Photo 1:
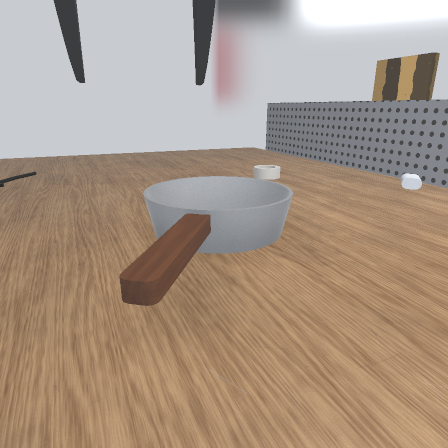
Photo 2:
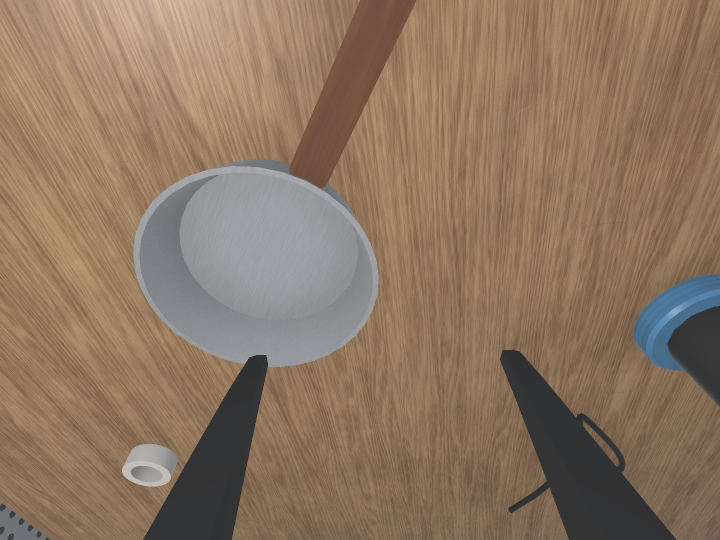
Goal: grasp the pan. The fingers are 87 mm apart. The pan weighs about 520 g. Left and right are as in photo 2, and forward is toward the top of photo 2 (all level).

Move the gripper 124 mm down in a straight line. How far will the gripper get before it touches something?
All the way
